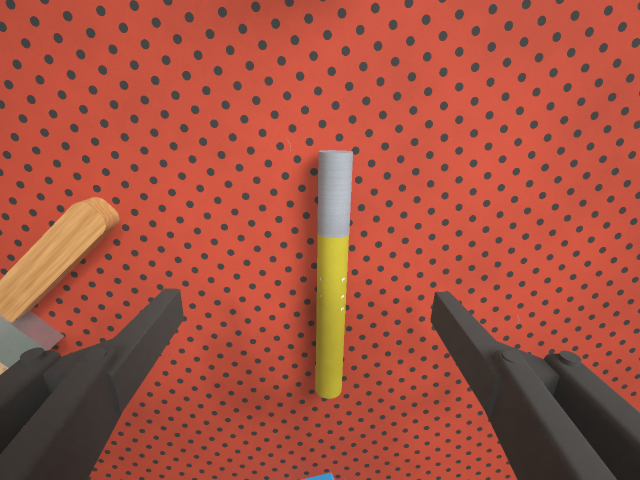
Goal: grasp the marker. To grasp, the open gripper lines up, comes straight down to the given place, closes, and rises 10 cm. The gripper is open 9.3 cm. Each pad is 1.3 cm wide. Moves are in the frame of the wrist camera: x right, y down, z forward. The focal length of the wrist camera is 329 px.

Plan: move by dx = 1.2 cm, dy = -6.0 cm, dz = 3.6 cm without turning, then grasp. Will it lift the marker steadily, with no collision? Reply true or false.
true

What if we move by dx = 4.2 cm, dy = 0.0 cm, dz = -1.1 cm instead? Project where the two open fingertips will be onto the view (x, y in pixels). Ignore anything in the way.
(293, 311) and (565, 313)

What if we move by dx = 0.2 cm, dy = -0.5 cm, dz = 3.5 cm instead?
(216, 280) and (410, 282)

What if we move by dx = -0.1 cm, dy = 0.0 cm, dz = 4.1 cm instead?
(215, 288) and (402, 290)

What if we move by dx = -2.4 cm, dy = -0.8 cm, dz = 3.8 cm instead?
(165, 272) and (356, 274)
